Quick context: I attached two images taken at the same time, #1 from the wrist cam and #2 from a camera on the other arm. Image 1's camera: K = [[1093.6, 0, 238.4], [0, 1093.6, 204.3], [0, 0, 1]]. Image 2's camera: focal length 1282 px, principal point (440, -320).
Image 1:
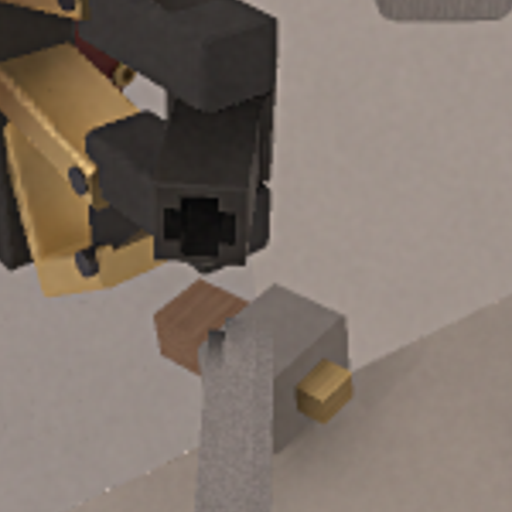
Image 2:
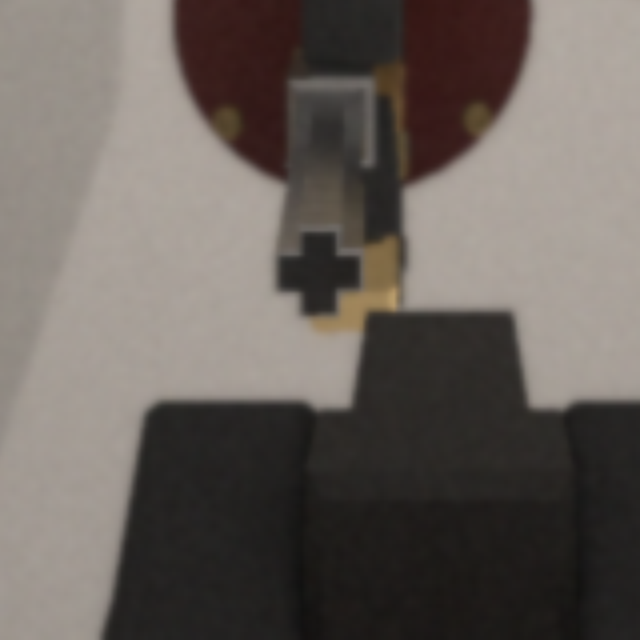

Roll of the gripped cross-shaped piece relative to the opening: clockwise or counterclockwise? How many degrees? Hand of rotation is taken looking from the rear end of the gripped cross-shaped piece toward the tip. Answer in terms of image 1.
0.2 degrees clockwise

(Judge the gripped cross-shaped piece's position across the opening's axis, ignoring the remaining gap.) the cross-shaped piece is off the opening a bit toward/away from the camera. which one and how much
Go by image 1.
away, 9 mm

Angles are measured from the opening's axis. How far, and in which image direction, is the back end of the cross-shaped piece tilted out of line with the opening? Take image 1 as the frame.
3.6° to the right

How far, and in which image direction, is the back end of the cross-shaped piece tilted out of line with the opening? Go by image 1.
3.6° to the right

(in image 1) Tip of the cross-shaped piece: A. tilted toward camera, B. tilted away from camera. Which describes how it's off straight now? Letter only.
A

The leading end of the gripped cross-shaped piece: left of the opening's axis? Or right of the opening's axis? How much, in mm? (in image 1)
7 mm right
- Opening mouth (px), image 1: (199, 226)
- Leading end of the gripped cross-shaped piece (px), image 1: (240, 339)
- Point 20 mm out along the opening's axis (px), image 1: (174, 341)
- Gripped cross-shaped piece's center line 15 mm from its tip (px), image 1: (235, 443)
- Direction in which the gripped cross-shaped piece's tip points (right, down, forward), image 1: [0.03, -0.60, 0.80]
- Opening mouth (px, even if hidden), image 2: (440, 387)
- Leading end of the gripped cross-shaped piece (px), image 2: (319, 273)
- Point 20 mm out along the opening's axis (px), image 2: (440, 296)
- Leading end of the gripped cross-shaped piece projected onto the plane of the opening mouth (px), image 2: (309, 305)
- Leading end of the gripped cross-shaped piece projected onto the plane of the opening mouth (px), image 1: (246, 297)
